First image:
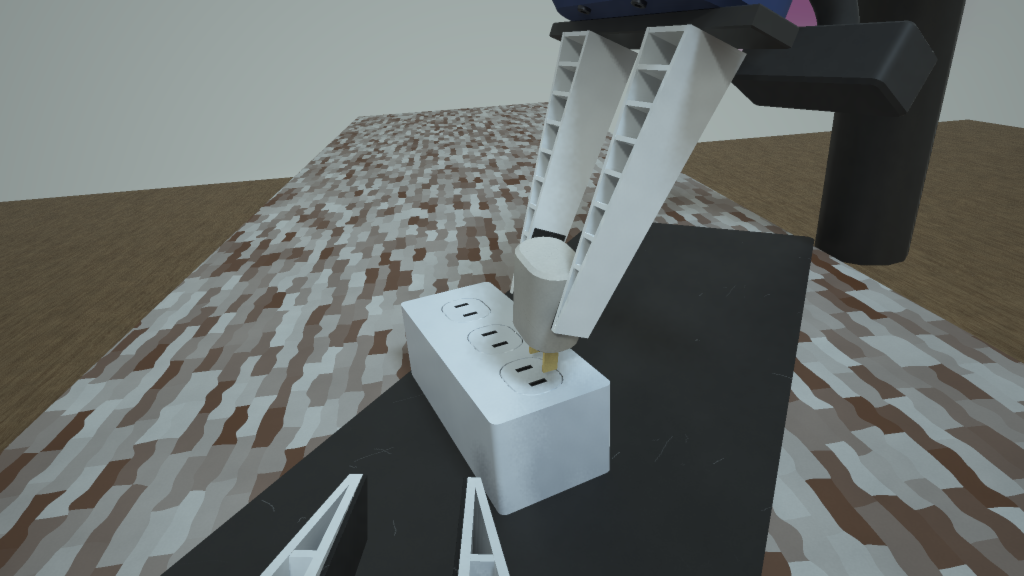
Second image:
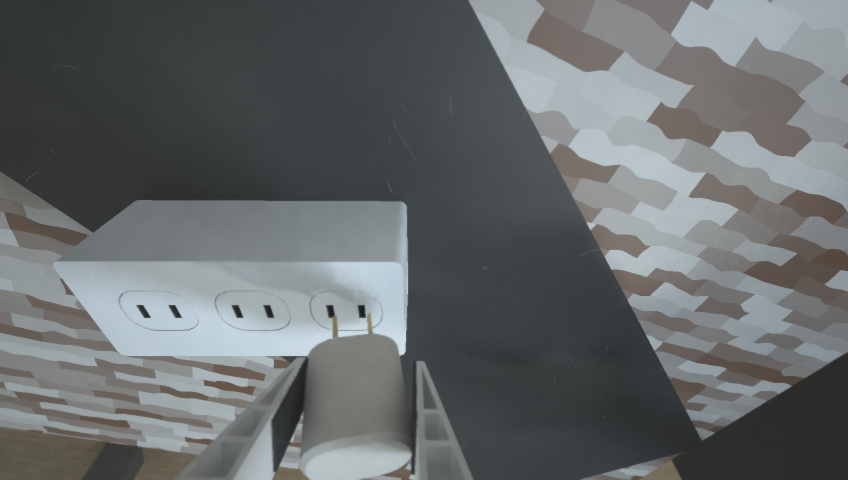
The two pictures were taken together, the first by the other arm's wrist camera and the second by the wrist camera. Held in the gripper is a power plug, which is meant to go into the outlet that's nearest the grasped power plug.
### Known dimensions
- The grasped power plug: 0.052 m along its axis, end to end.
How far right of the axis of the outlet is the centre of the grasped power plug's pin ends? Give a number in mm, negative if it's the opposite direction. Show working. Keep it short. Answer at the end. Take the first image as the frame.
Tip at (542, 361), outlet at (530, 375)
Gap along the axis ≈ 7.9 mm
Pushed straight in, it lands at (543, 377)
Its miss has a component of 12.5 px right
Scale that way ≈ 2.34 px/mm
Offset = 12.5 / 2.34 = 5.3 mm
Final answer: +5.3

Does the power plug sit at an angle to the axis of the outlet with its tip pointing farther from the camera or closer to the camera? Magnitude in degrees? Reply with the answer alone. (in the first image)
farther, 10 degrees

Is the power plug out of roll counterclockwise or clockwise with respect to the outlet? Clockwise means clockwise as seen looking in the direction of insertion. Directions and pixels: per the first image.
clockwise

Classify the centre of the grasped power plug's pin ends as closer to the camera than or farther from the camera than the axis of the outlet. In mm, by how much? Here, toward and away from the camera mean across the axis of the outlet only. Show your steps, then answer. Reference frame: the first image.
The first image: tip at (542, 361), outlet at (530, 375)
The second image: tip at (352, 319), outlet at (346, 311)
Let g be the gap along the axis, d the offset away from the first image's camera, and s the offset to the right in the first image
s ≈ 5.4 mm
In the first image it looks 5.6 mm out along the axis: 0.84 g + 0.54 d - 0.01 s = 5.6
In the second image it looks 2.9 mm across the axis (right is positive): -0.98 d + 0.19 s = 2.9
Solving: g = 8.0 mm, d = -1.9 mm
Final answer: closer, 1.9 mm

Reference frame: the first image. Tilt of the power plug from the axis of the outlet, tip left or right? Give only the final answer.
left

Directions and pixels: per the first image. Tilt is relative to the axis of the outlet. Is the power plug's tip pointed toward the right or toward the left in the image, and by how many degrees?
Toward the left, 5°

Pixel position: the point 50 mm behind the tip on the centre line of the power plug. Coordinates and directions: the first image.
(549, 259)

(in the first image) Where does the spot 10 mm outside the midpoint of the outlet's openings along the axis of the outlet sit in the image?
(529, 355)

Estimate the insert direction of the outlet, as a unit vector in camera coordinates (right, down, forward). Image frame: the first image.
[0.06, 0.91, 0.40]

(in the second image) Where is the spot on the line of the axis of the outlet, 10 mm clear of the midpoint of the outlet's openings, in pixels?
(342, 330)

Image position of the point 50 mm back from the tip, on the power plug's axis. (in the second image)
(359, 455)

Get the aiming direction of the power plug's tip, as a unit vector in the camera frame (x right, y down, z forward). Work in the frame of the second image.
[-0.20, -0.57, 0.80]

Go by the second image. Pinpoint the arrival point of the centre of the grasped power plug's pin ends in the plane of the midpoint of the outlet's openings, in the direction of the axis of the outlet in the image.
(355, 304)
